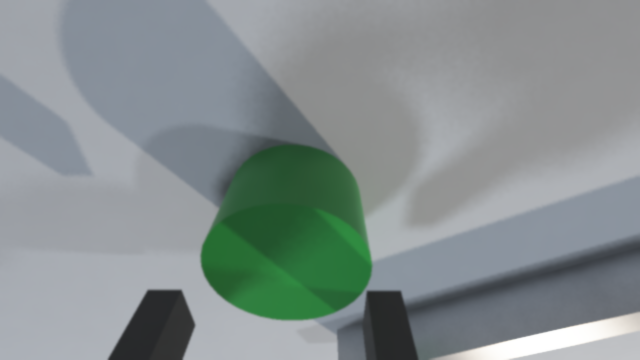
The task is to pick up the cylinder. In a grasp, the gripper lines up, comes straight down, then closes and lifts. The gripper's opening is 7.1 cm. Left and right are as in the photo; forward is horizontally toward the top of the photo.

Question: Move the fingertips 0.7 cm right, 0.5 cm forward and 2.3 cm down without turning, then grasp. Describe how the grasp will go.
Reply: It's held firmly, and lifts cleanly.
